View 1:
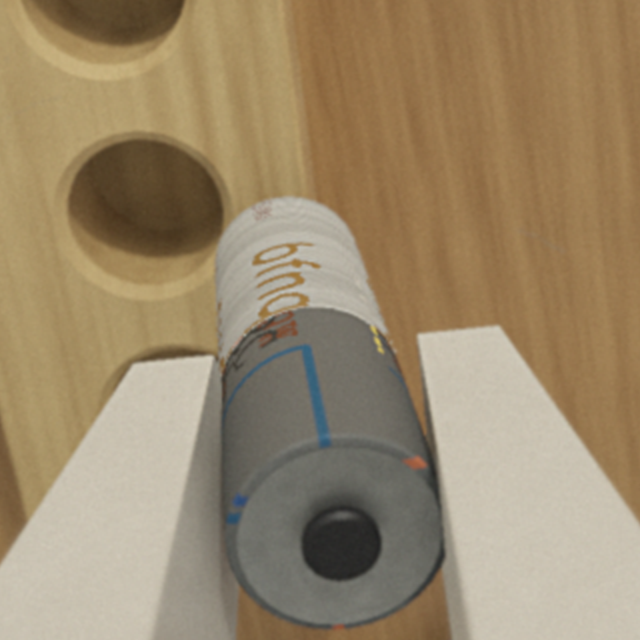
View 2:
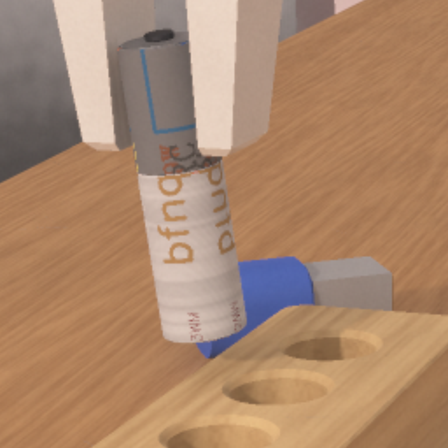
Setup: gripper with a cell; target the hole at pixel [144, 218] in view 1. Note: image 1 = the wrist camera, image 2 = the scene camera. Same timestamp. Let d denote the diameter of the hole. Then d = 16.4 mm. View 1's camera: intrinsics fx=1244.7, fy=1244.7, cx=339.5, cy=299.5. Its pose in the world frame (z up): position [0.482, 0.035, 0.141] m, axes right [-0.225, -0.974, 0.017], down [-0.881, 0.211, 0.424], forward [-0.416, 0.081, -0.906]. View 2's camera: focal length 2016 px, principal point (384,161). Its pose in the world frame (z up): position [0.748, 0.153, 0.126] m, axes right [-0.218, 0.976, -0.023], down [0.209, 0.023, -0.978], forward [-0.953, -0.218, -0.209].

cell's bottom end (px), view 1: (286,264)
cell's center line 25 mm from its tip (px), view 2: (183,187)
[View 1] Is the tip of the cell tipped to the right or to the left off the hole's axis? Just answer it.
left
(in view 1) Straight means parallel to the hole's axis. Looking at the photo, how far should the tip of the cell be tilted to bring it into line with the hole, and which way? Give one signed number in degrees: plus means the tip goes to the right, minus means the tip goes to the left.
4°
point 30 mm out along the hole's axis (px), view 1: (98,351)
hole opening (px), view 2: (278,386)
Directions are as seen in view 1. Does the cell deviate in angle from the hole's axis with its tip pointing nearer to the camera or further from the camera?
further
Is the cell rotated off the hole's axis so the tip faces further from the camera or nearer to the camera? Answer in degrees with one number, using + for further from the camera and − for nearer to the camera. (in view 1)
+4
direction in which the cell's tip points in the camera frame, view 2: [0.13, 0.97, 0.22]
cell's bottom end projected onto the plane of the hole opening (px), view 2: (207,372)
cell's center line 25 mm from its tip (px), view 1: (307,370)
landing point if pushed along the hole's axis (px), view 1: (288,236)
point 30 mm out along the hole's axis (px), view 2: (272,209)
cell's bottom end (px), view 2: (205,330)
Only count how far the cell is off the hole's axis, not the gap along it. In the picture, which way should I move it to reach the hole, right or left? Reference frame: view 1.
left
